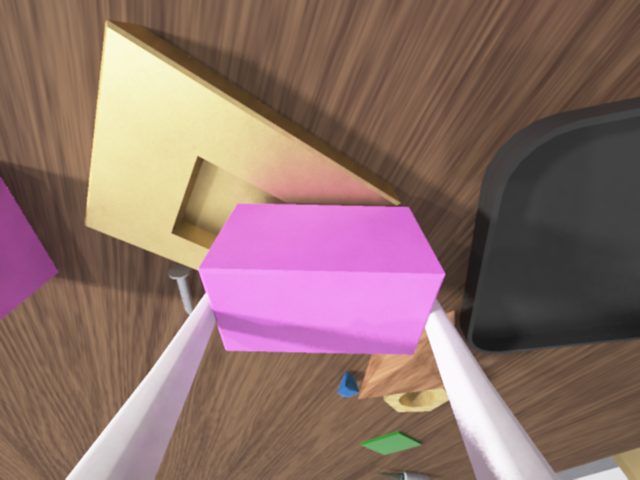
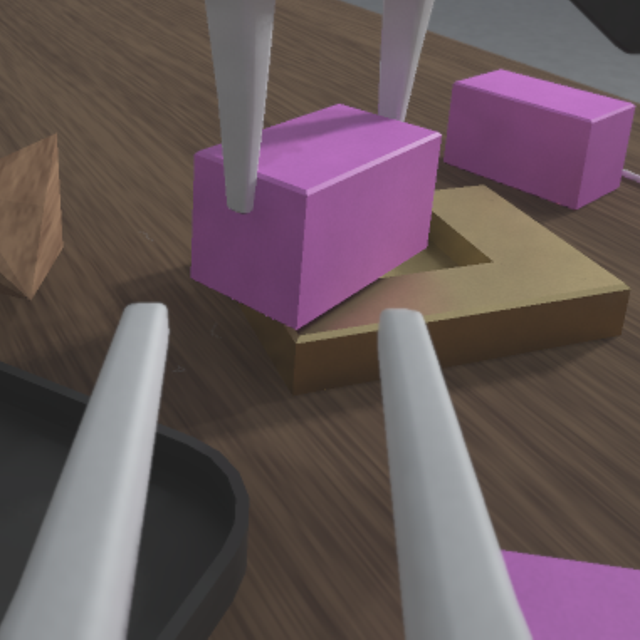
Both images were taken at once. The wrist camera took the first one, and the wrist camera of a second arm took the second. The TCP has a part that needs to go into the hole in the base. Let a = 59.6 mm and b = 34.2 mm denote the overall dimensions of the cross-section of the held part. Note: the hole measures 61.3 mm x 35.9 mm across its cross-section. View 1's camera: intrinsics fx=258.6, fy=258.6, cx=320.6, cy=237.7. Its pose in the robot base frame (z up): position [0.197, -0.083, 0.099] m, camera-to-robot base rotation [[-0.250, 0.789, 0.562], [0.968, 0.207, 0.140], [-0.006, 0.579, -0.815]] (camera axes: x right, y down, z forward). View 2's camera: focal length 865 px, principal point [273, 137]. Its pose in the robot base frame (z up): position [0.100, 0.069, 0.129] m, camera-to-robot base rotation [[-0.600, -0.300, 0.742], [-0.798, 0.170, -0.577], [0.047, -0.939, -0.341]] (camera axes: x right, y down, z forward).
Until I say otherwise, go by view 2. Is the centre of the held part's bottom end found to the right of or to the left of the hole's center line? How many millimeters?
14 mm left
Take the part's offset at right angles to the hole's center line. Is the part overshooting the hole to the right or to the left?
left
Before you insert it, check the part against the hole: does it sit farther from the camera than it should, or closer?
Closer
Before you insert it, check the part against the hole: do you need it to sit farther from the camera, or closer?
Farther
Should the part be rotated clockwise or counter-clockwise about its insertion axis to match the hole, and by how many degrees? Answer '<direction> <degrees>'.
clockwise 31
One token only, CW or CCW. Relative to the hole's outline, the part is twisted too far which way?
CCW
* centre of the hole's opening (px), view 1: [261, 235]
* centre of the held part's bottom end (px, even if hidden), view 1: [322, 243]
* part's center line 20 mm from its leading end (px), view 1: [321, 279]
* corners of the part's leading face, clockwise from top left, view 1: [241, 204], [405, 208], [389, 275], [253, 272]
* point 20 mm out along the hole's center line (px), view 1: [250, 270]
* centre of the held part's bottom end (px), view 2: [314, 264]
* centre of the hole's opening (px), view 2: [368, 246]
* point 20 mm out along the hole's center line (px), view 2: [374, 182]
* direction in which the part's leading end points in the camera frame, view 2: [-0.06, 0.94, 0.34]
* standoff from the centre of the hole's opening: 3 mm
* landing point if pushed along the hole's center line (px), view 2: [314, 273]
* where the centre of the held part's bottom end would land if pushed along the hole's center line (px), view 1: [322, 239]
